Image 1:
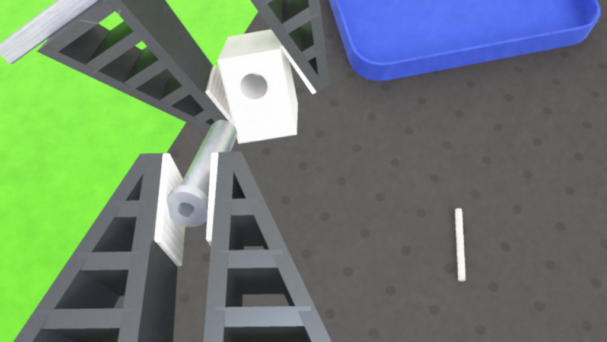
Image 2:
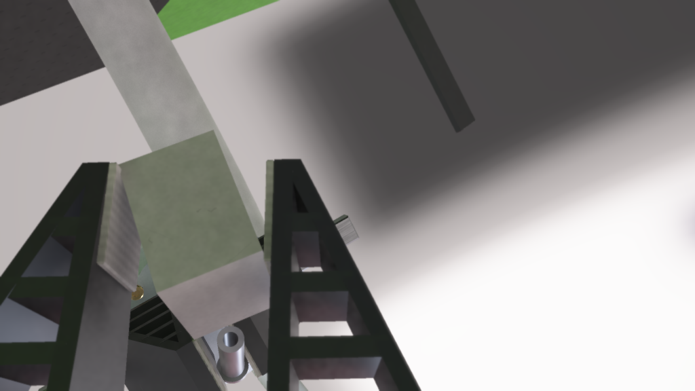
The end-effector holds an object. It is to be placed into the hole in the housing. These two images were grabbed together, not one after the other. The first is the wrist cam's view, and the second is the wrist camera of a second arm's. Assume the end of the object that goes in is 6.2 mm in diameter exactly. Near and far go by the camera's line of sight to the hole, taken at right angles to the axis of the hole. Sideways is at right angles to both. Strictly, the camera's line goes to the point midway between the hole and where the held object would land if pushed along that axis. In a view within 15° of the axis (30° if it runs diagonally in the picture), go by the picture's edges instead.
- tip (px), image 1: (223, 131)
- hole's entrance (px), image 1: (253, 87)
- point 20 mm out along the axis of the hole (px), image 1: (246, 115)
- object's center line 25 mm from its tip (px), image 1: (191, 199)
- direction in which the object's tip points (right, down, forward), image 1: [0.14, -0.57, 0.81]
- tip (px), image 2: (230, 339)
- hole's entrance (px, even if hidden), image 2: (221, 282)
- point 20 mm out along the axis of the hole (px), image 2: (240, 316)
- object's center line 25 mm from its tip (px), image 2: (232, 364)
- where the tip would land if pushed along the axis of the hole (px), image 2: (201, 293)
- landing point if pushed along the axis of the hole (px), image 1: (237, 87)

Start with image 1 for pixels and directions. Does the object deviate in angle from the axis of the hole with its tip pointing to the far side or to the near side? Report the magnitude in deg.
near side, 8.7 degrees

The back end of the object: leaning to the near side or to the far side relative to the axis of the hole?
far side

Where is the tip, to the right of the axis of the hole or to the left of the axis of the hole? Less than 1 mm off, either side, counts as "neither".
left

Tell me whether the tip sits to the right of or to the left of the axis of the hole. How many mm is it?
left, 4.1 mm

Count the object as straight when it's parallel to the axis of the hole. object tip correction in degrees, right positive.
-5.0

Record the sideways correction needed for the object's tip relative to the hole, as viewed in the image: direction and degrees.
Left, 5.0°

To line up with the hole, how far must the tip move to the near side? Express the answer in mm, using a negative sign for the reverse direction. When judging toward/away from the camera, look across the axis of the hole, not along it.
+1.4

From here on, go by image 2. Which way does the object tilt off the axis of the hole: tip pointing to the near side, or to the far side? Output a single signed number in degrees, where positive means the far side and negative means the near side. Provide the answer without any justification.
-6.8

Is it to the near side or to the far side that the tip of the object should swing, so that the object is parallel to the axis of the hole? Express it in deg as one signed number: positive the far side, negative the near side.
+6.8
